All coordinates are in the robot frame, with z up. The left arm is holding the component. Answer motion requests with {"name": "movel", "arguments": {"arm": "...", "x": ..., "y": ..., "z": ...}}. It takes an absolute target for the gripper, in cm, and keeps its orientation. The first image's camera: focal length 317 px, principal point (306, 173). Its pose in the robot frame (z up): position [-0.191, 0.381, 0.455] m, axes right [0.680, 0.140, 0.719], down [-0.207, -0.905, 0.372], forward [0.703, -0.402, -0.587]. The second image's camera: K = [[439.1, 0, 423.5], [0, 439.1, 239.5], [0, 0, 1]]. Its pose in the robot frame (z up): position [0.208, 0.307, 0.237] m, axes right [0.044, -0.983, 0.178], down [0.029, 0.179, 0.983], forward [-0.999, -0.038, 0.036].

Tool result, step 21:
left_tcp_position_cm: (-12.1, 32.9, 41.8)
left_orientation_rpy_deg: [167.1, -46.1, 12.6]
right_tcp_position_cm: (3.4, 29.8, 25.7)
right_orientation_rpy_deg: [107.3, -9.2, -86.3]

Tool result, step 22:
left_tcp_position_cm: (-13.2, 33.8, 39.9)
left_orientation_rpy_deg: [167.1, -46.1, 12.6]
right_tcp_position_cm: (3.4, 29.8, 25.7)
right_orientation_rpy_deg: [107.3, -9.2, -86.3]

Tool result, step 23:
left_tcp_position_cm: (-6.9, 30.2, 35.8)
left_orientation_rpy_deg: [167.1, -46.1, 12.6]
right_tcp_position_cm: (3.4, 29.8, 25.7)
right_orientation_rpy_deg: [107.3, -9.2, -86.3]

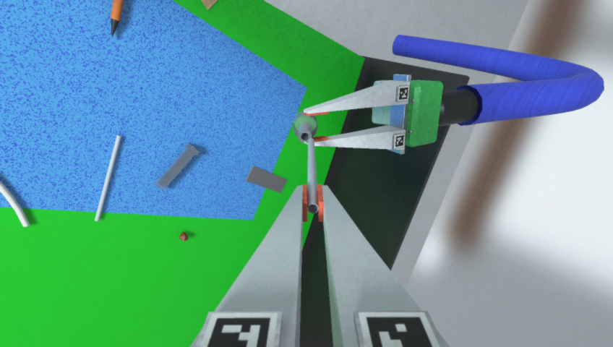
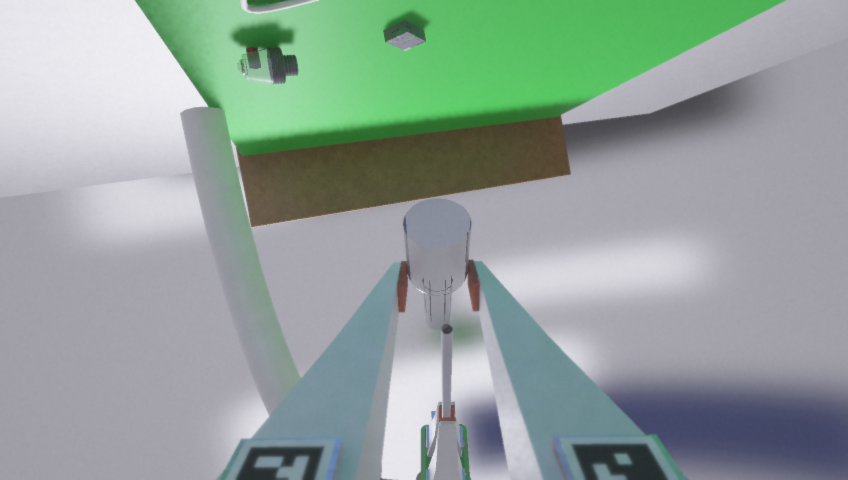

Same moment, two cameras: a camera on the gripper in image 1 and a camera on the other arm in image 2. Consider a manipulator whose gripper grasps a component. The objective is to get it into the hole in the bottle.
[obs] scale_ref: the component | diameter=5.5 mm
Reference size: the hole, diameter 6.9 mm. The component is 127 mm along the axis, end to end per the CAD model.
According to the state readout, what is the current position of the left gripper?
(-6.9, 30.2, 35.8)
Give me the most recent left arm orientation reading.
[167.1, -46.1, 12.6]
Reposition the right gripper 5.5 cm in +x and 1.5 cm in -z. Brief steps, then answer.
Now at (3.4, 29.8, 25.7)
Move by (5.5, 0.0, -1.5)
x: 3.4 + 5.5 = 8.9
y: 29.8 + 0.0 = 29.8
z: 25.7 - 1.5 = 24.2
Final answer: {"name": "movel", "arguments": {"arm": "right", "x": 8.9, "y": 29.8, "z": 24.2}}
